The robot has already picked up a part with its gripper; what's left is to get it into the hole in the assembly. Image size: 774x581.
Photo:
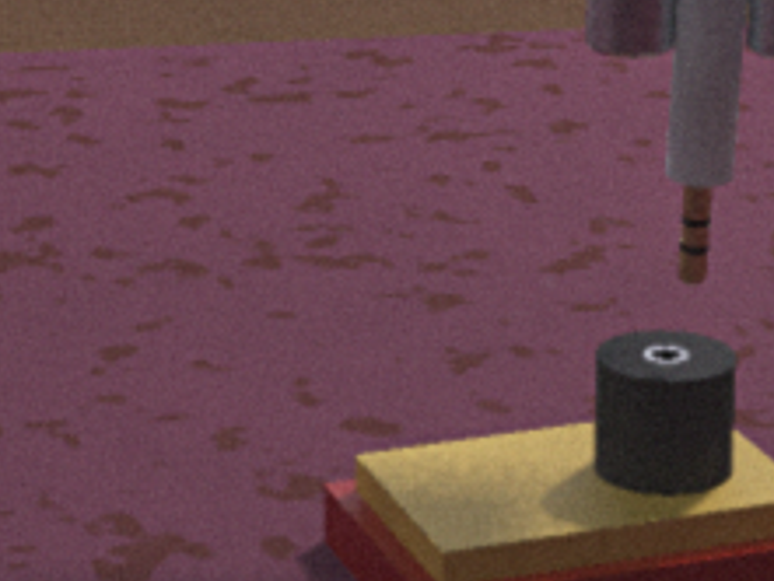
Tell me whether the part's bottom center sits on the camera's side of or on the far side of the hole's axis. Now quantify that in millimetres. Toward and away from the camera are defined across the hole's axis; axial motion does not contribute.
camera's side, 1 mm
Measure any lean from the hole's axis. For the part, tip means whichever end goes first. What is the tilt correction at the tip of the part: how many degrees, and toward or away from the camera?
3° toward the camera
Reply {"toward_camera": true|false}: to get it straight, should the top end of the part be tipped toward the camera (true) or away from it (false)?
{"toward_camera": false}
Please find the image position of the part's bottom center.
x=691, y=281
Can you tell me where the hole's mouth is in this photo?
x=666, y=354
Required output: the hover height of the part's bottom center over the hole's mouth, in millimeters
10 mm
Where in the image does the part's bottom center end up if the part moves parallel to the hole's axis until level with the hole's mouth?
x=689, y=357
